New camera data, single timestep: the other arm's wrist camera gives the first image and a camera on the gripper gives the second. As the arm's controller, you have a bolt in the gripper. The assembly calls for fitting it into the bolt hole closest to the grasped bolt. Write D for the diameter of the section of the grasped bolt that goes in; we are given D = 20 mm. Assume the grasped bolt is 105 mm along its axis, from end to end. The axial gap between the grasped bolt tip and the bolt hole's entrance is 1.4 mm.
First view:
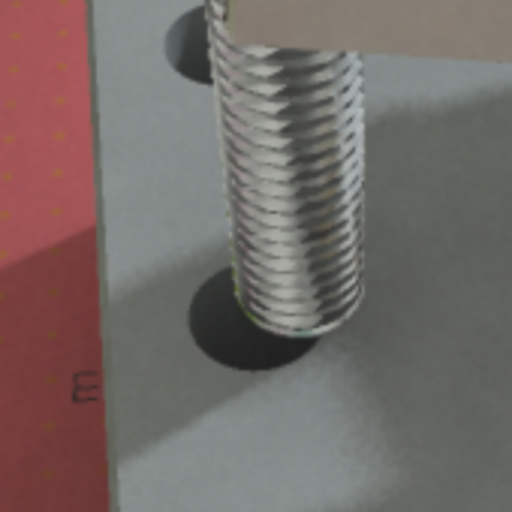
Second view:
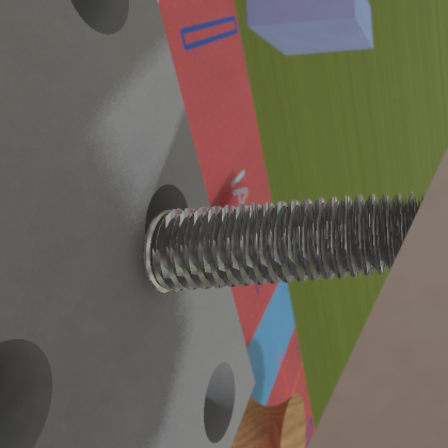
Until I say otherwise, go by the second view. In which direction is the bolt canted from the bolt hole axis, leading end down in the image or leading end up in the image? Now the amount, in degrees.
0°
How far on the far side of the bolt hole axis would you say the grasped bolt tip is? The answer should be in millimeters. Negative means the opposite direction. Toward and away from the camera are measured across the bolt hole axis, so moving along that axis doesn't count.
-4.5
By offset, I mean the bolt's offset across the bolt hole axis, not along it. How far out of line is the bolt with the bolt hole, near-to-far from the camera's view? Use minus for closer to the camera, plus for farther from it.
-4.5 mm
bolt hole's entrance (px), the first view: [257, 314]
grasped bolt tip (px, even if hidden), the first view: [300, 289]
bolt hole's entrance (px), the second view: [169, 225]
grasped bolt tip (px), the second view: [164, 250]
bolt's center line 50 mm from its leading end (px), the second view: [370, 234]
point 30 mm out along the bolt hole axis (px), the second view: [287, 215]
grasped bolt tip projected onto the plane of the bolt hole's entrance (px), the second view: [158, 250]
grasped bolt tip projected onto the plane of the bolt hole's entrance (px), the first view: [300, 294]
